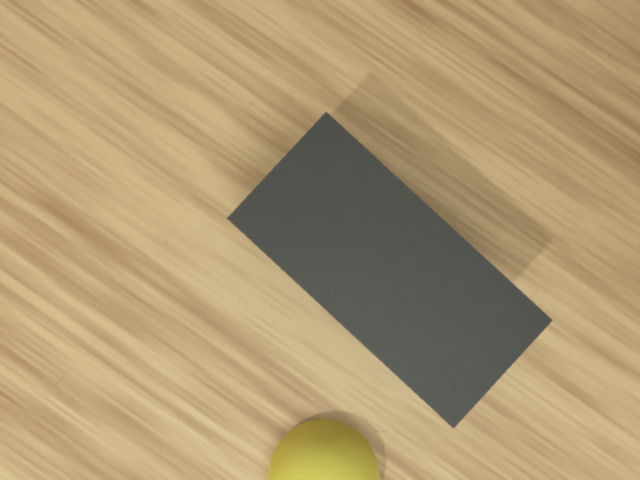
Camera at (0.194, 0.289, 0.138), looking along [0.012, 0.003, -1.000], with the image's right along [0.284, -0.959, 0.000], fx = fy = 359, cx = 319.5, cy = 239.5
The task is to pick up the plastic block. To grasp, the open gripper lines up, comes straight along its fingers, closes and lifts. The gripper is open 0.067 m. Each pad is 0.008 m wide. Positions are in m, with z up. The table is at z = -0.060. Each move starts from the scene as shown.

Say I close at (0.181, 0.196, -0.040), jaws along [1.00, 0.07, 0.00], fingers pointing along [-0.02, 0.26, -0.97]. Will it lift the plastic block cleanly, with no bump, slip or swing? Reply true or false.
false

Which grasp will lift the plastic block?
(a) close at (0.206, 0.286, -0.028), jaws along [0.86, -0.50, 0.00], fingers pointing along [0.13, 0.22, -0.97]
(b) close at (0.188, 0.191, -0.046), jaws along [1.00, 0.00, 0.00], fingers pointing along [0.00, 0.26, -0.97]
(a)

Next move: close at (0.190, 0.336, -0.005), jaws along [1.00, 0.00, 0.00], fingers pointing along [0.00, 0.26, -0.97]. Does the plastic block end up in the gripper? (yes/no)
no

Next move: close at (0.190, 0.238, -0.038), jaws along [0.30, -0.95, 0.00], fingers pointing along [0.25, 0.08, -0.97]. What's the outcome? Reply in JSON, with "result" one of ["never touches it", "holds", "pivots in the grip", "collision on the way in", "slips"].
{"result": "collision on the way in"}

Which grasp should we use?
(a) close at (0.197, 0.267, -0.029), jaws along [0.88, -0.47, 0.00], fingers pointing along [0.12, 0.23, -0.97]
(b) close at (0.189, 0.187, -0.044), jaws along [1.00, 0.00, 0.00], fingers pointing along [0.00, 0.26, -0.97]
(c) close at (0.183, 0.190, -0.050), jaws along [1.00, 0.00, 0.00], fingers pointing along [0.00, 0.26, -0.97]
(a)
